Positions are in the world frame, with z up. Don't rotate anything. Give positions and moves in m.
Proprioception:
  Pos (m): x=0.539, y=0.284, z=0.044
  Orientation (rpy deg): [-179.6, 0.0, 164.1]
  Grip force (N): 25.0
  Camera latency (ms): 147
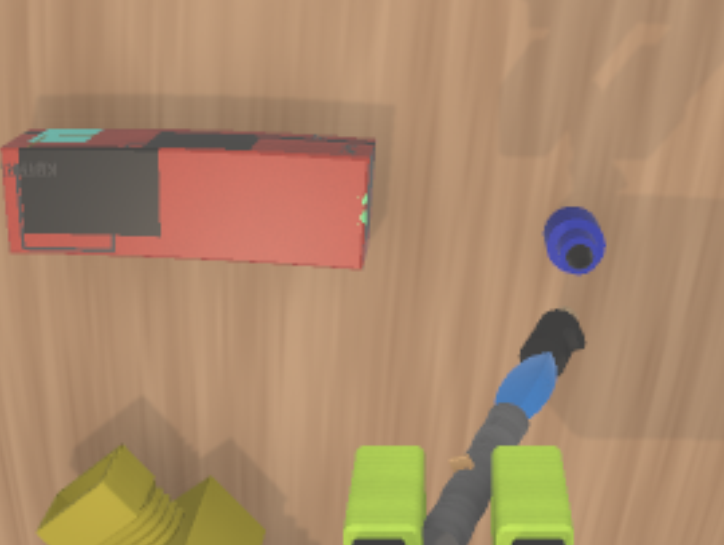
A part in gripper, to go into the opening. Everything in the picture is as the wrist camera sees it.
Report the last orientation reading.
[-179.6, 0.0, 164.1]

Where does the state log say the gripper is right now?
x=0.539, y=0.284, z=0.044

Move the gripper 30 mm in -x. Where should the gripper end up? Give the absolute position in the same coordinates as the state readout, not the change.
x=0.509, y=0.284, z=0.044
